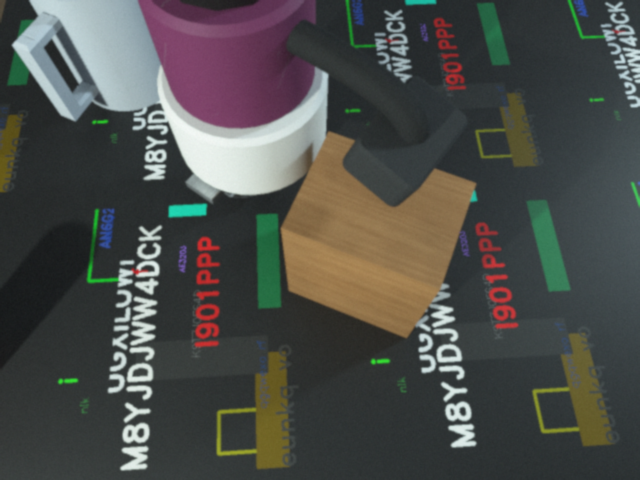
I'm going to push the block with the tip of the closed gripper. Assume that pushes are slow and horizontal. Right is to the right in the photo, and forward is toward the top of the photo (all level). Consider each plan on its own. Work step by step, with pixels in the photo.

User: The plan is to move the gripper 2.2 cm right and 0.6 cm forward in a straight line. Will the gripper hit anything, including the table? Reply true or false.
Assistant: Path of the gripper's tip: (260, 178) to (294, 171)
Height above the table: 1.1 cm to 1.1 cm
After 0.8 cm, the body of the gripper hits the block at (329, 131).
Answer: true

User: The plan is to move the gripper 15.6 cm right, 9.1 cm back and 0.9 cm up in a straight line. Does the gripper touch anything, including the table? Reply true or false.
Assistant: Path of the gripper's tip: (260, 178) to (520, 308)
Height above the table: 1.1 cm to 2.0 cm
After 0.6 cm, the body of the gripper hits the block at (328, 133).
Answer: true
